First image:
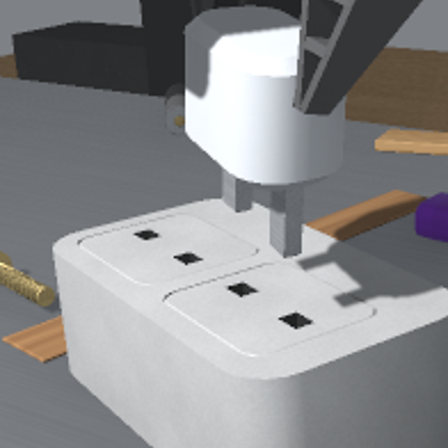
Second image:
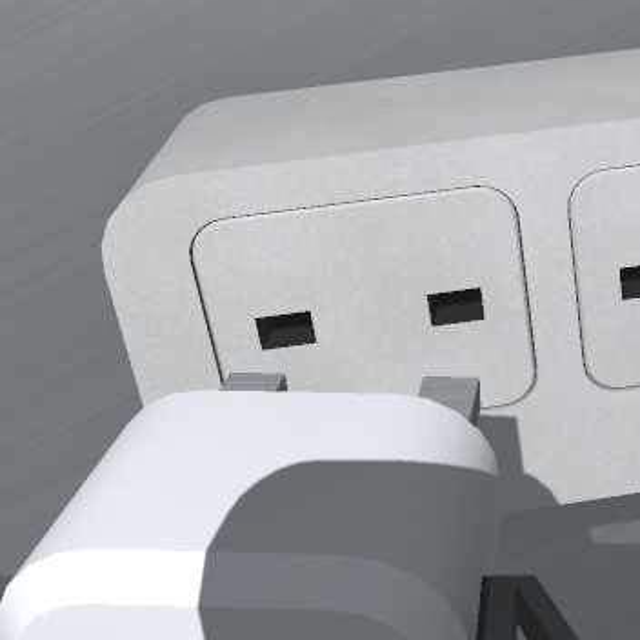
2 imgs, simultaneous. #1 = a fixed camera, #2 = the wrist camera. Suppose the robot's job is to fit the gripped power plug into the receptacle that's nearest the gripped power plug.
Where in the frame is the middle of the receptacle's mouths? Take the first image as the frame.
(268, 304)
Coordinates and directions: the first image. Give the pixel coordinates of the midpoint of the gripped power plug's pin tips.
(260, 228)
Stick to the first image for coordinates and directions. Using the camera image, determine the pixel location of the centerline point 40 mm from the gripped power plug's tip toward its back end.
(264, 45)
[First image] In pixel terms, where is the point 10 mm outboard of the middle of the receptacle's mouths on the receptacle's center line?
(264, 261)
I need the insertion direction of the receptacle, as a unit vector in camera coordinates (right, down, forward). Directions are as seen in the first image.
[0.03, 0.95, 0.32]
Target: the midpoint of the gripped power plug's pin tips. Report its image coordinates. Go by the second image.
(356, 387)
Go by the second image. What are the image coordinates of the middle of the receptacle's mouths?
(371, 318)
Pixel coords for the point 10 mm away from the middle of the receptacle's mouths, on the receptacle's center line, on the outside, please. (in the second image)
(367, 357)
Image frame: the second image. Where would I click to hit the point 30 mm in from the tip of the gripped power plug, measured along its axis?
(277, 575)
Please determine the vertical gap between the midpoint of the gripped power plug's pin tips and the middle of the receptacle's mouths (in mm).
18.0 mm
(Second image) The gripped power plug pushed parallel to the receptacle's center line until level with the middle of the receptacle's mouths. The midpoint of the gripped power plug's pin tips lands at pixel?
(366, 314)
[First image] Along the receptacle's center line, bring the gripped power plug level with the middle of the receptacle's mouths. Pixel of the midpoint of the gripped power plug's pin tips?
(266, 306)
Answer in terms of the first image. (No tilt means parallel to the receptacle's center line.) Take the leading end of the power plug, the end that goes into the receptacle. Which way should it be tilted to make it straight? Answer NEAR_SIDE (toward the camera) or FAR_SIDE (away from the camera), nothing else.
NEAR_SIDE
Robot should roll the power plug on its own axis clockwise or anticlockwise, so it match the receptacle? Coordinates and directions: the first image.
anticlockwise
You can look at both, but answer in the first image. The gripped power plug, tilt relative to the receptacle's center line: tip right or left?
Left
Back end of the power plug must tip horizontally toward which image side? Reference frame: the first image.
Left
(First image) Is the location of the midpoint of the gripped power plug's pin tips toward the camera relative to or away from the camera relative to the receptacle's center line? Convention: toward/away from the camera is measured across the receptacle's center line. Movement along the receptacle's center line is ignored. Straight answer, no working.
Toward
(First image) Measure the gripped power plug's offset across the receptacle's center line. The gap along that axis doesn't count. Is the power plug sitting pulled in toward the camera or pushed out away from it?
Pulled in toward the camera, 0.9 mm.
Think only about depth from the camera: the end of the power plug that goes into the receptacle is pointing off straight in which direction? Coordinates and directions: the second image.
Toward the camera
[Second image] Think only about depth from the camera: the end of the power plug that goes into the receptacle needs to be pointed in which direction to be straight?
Away from the camera
